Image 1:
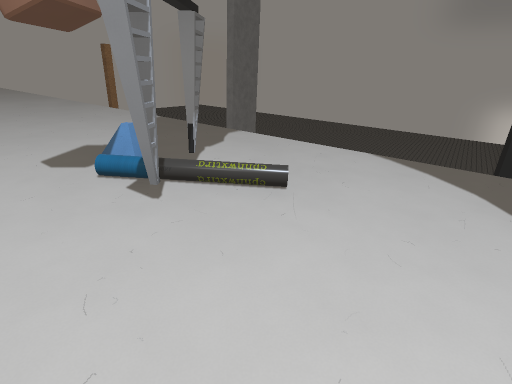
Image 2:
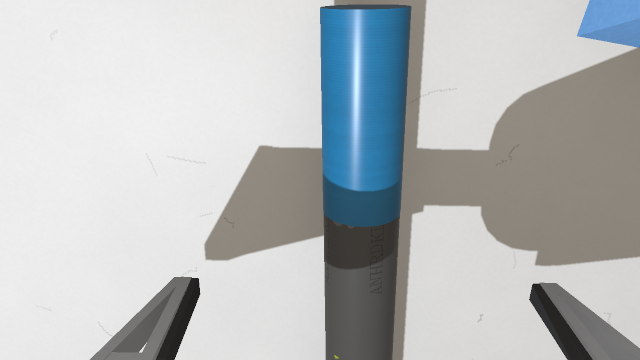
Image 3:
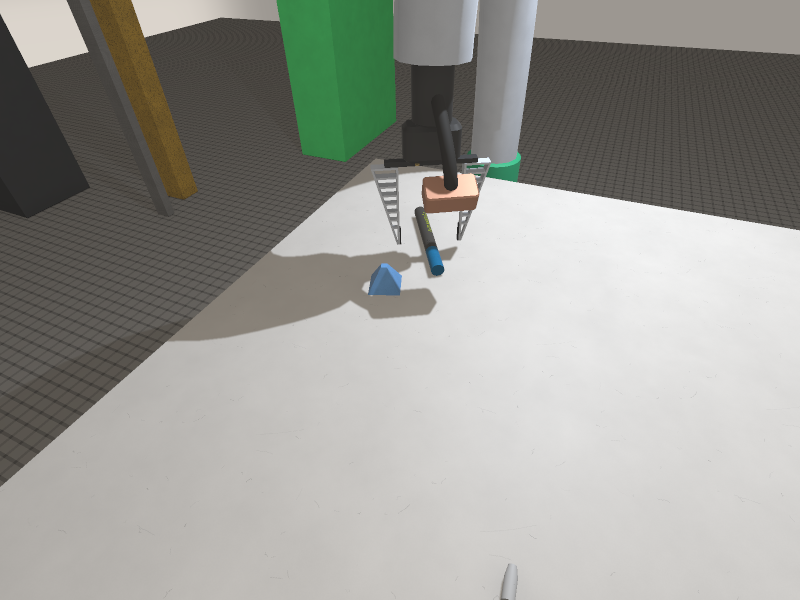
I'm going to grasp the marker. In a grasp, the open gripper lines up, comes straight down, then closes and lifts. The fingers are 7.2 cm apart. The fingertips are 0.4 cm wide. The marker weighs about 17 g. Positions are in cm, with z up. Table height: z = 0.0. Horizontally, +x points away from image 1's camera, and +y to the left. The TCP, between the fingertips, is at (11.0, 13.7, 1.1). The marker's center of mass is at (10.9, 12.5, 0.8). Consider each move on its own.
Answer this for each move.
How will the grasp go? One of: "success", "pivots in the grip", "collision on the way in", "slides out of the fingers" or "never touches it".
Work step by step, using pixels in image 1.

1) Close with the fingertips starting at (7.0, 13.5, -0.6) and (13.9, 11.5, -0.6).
Open fingertips: (164, 210) and (211, 175)
Their height above the table: -0.6 cm
Way in: a finger hits the table at (209, 168).
Answer: collision on the way in

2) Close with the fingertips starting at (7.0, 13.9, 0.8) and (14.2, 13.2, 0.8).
Open fingertips: (157, 189) and (191, 158)
Their height above the table: 0.8 cm
Way in: clear.
The fingers overlap it by 0.9 cm from their tips.
Width at the pads: 1.6 cm
Once gripped, the pads press on it head-on.
Weight: about 17 g
Center of mass: (192, 170), 1.0 cm horizontally from the middle of where it's gripped
The pads can hold that.
Answer: success

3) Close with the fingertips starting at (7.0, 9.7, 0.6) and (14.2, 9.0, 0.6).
Open fingertips: (224, 194) and (240, 162)
Their height above the table: 0.6 cm
Way in: clear.
The fingers overlap it by 1.0 cm from their tips.
Width at the pads: 1.5 cm
Once gripped, the pads press on it head-on.
Weight: about 17 g
Center of mass: (192, 170), 3.1 cm horizontally from the middle of where it's gripped
The pads can hold that.
Answer: success

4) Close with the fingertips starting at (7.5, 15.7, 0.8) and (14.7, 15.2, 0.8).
Open fingertips: (131, 185) and (168, 155)
Their height above the table: 0.8 cm
Way in: clear.
The fingers overlap it by 0.8 cm from their tips.
Width at the pads: 1.5 cm
Once gripped, the pads press on it about 5° from head-on.
Weight: about 17 g
Center of mass: (192, 170), 3.0 cm horizontally from the middle of where it's gripped
The pads can hold that.
Answer: success

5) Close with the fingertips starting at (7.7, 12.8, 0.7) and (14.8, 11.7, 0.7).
Open fingertips: (177, 187) and (210, 158)
Their height above the table: 0.7 cm
Way in: clear.
The fingers overlap it by 0.9 cm from their tips.
Width at the pads: 1.5 cm
Once gripped, the pads press on it about 5° from head-on.
Weight: about 17 g
Center of mass: (192, 170), 0.2 cm horizontally from the middle of where it's gripped
The pads can hold that.
Answer: success
